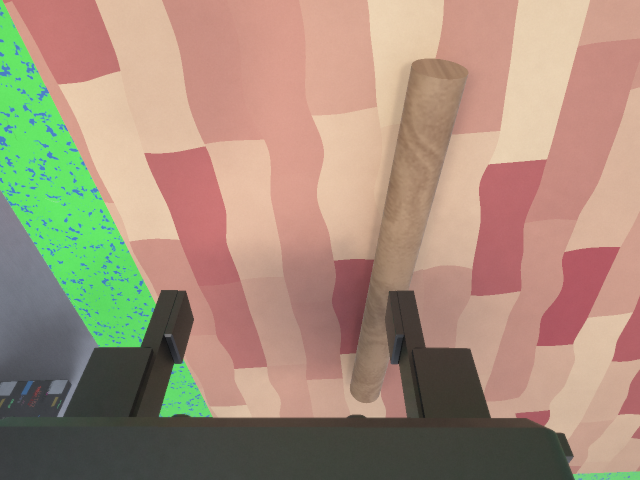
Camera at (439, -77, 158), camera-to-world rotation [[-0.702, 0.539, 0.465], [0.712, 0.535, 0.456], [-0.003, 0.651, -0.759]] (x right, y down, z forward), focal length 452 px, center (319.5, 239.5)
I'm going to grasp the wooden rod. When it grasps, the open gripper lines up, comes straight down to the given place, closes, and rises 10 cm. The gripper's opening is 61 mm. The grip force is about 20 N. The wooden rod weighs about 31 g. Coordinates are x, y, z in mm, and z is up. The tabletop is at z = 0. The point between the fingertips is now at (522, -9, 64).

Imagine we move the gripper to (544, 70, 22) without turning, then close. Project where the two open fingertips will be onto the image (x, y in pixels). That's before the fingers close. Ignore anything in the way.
(321, 337) and (447, 337)

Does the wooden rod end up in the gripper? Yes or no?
No

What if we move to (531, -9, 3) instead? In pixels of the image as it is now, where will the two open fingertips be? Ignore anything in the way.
(210, 205) and (354, 206)

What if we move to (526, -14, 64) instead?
(170, 302) and (366, 302)

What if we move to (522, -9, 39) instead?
(206, 250) and (378, 250)
